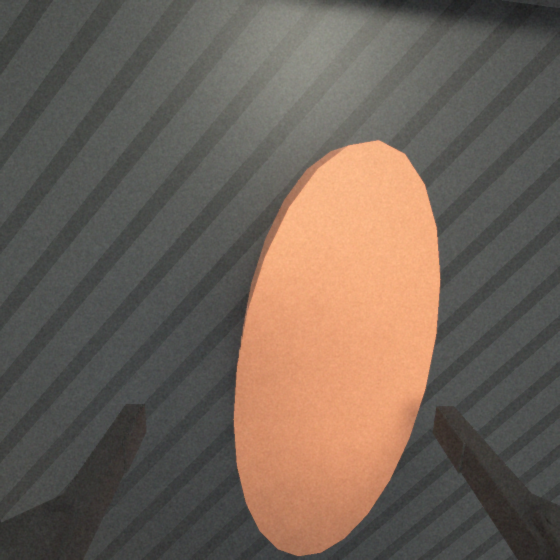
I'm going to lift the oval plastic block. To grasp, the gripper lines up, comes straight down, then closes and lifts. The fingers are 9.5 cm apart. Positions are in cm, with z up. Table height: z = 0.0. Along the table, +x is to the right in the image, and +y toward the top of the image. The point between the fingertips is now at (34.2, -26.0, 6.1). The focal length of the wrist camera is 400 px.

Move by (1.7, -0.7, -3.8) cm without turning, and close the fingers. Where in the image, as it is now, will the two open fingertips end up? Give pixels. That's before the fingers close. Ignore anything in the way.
(213, 378) and (434, 380)

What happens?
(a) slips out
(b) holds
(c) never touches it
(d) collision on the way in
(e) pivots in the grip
b
